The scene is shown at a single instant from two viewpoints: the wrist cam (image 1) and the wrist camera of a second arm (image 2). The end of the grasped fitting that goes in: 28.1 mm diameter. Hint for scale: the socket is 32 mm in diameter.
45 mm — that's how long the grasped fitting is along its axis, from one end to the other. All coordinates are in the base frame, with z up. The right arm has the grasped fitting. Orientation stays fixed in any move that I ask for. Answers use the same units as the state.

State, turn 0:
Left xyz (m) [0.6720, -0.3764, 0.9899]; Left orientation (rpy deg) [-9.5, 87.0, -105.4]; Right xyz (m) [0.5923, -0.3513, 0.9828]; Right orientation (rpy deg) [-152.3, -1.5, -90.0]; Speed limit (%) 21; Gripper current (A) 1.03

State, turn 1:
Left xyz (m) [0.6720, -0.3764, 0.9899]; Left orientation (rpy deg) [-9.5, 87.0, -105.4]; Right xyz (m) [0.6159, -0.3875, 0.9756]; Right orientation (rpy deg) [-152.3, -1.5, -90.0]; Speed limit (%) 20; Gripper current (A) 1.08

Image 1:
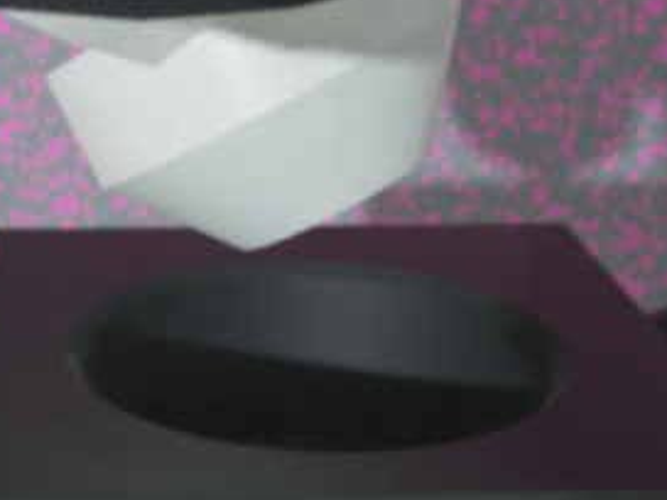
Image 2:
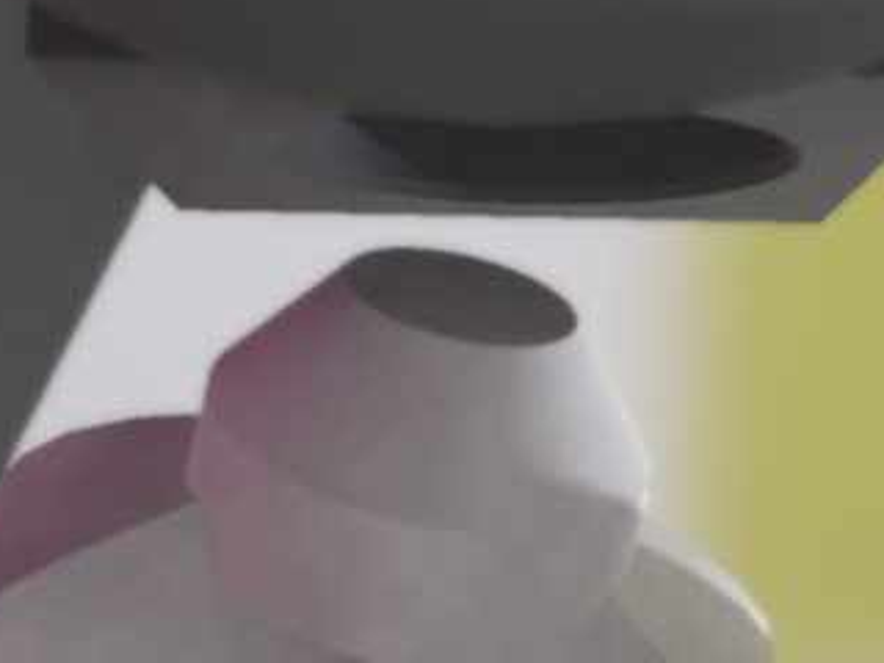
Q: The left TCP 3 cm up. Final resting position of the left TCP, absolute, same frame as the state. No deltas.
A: [0.6720, -0.3764, 1.0199]
